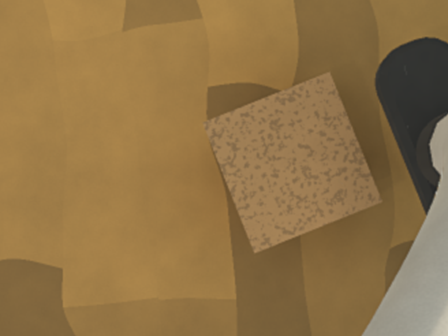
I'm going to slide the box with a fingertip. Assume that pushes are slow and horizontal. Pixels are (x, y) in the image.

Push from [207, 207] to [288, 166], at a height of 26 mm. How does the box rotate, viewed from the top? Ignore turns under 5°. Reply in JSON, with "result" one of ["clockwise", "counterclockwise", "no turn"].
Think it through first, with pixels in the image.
In the image, it goes mostly right.
The center of mass is at [291, 164].
The push's line passes through the center of mass.
Pushing right, through the center of mass, slides it with almost no turn.
Answer: {"result": "no turn"}
